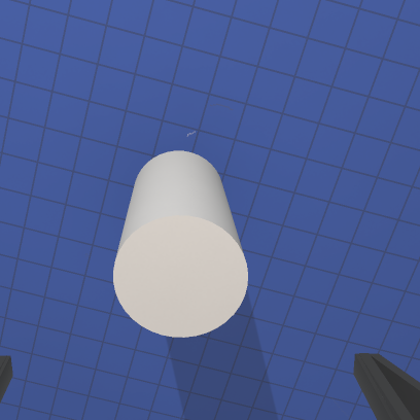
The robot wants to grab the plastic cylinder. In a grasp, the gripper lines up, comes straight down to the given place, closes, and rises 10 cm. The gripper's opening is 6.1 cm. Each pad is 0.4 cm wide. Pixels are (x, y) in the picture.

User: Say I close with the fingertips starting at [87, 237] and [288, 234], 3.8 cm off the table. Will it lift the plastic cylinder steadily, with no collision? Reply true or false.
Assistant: true
